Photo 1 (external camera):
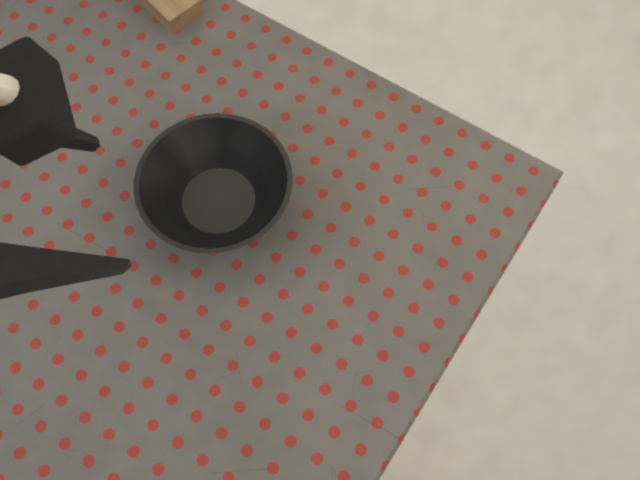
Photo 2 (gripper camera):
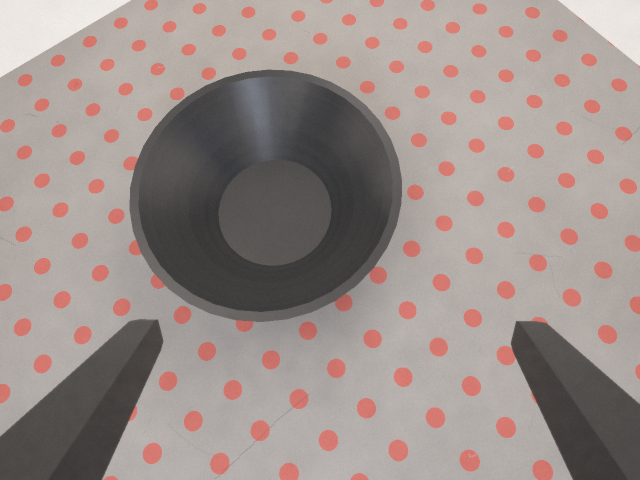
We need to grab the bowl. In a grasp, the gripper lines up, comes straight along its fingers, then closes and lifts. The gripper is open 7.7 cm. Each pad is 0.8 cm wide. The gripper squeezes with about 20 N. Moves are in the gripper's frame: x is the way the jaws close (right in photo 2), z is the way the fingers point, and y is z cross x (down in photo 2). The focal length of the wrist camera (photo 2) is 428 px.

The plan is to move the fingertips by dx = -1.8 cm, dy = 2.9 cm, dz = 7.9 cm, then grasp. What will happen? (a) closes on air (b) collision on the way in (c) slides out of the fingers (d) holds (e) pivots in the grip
b

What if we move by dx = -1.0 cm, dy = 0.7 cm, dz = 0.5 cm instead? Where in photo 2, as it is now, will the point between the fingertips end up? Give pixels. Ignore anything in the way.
(291, 338)

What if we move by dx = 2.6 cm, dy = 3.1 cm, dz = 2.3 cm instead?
(420, 363)

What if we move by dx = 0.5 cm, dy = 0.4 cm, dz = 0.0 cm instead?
(354, 344)

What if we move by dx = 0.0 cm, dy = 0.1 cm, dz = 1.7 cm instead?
(334, 291)

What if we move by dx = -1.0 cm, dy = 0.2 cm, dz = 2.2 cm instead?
(297, 282)

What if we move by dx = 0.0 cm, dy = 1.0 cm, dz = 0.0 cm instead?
(334, 365)

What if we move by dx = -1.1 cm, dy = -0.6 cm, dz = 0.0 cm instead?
(282, 308)

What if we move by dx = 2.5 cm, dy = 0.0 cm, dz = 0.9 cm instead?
(440, 305)
